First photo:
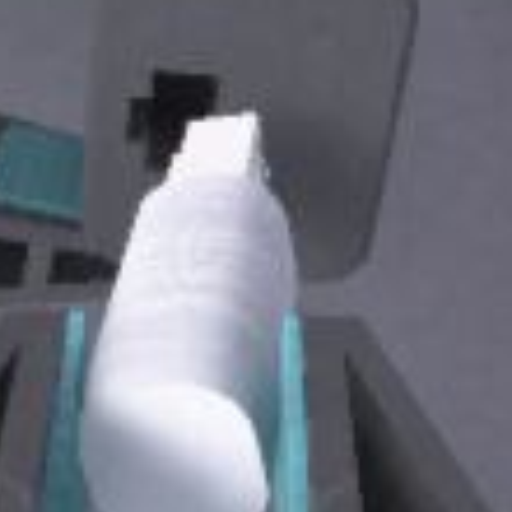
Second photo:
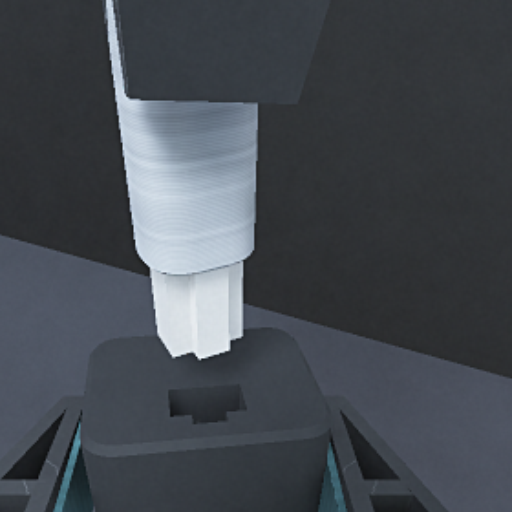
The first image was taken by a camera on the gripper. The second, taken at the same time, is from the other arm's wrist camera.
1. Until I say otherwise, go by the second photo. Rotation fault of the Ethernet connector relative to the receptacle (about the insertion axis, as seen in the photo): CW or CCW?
CCW
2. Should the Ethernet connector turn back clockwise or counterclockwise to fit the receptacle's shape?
clockwise
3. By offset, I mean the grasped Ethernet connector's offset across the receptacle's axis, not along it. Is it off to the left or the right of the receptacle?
left
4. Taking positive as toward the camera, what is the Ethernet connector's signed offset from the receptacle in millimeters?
-5.5 mm
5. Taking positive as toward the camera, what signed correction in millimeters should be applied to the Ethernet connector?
+5.5 mm
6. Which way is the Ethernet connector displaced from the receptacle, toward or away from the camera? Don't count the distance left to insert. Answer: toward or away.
away
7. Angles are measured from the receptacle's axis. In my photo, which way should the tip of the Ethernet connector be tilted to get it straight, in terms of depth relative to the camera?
Toward the camera
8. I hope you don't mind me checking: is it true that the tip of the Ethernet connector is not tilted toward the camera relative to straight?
Yes
